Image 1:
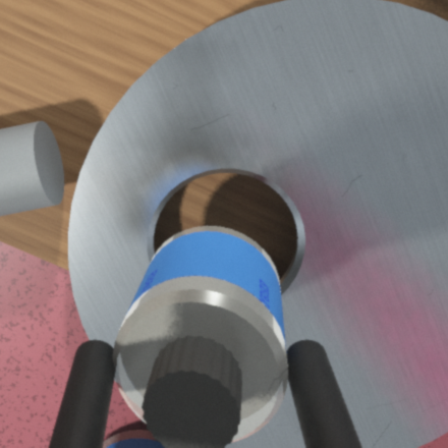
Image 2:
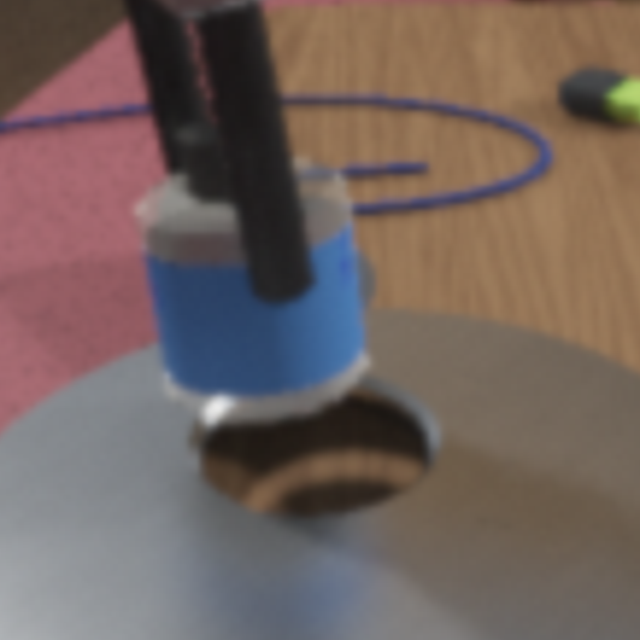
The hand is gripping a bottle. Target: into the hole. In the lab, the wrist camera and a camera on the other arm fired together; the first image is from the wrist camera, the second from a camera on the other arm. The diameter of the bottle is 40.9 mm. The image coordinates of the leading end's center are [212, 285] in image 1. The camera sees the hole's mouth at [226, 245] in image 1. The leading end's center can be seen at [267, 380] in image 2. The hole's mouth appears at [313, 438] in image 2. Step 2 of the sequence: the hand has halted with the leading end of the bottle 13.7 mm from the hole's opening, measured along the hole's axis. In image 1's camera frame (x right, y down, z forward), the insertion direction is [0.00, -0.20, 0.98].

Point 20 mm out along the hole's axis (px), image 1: [231, 272]
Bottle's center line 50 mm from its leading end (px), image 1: [192, 400]
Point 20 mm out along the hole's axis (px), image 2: [309, 357]
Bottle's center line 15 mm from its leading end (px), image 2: [258, 313]
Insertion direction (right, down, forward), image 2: [0.11, 0.78, 0.61]
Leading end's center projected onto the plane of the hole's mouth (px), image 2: [271, 434]
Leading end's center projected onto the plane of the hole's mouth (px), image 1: [210, 266]

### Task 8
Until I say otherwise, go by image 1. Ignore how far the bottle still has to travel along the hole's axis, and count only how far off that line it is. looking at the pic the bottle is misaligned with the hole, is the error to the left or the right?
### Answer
to the left

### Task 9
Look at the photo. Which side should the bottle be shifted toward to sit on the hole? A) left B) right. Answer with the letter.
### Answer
B

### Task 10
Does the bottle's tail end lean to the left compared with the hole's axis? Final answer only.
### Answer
Yes

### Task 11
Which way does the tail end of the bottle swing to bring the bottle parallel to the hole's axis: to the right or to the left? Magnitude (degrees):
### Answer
Right, 8°

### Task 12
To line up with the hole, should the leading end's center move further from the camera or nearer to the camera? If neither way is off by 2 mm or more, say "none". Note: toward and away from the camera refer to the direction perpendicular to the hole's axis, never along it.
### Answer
Nearer

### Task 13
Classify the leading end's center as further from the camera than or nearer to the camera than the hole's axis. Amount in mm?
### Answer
Further, 7 mm
